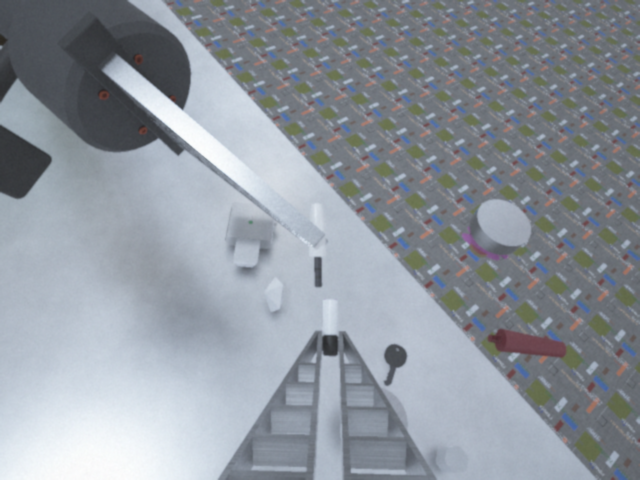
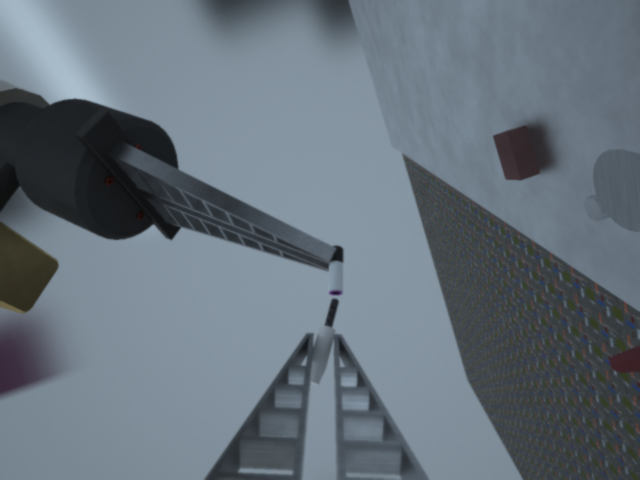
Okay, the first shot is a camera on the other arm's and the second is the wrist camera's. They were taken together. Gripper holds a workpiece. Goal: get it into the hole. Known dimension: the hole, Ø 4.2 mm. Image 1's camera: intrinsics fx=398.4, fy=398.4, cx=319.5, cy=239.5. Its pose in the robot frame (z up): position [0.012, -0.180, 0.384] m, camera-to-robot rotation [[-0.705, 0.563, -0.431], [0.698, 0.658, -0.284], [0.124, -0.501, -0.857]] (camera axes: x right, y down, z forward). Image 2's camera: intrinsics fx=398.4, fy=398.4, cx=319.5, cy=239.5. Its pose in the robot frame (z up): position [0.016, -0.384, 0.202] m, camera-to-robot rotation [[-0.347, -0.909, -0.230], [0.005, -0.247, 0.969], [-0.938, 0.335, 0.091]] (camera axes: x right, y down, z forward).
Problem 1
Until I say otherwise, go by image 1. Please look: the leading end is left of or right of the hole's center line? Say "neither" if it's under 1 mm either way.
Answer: left

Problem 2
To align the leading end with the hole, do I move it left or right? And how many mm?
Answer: 5.7 mm right

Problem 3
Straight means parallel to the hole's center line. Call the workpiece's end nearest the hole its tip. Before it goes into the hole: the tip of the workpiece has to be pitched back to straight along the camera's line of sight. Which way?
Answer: Toward the lens

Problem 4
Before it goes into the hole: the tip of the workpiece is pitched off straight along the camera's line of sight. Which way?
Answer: Away from the lens

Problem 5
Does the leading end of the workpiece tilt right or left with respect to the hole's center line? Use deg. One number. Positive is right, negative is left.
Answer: 2

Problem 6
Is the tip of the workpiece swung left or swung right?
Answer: It's swung right.
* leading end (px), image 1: (318, 287)
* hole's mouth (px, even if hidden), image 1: (330, 299)
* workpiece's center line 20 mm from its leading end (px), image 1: (317, 242)
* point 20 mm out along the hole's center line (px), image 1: (331, 255)
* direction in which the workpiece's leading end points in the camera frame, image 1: [0.02, 1.00, -0.02]
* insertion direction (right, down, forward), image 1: [-0.02, 0.97, -0.24]
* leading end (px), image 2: (335, 299)
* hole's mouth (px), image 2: (335, 293)
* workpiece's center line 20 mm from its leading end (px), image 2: (324, 342)
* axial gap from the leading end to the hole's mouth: 5.4 mm
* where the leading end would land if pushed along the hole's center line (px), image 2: (335, 288)
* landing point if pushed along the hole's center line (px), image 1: (318, 299)
